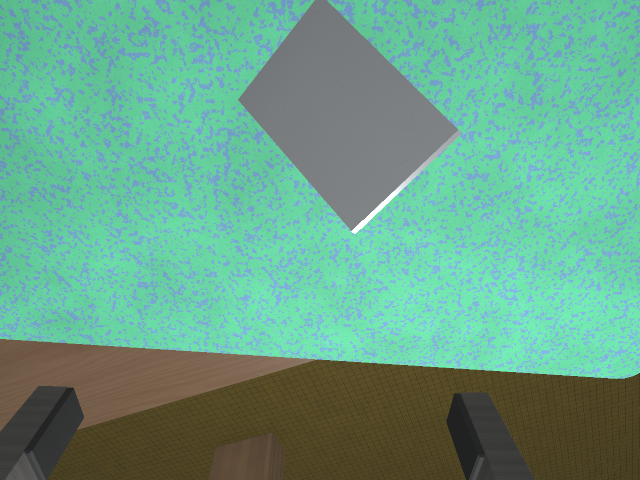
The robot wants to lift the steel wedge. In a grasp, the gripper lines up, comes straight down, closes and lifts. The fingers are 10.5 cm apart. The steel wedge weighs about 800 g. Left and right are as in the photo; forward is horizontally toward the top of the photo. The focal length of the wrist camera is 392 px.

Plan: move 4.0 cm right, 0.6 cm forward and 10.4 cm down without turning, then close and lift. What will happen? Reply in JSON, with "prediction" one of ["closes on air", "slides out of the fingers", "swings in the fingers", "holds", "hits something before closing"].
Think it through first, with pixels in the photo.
Open fingertips: [263, 221] and [467, 227]
Their height above the table: 1.3 cm
Way in: clear.
Between the pads: nothing. They close 0.6 cm to the side of it.
Answer: {"prediction": "closes on air"}
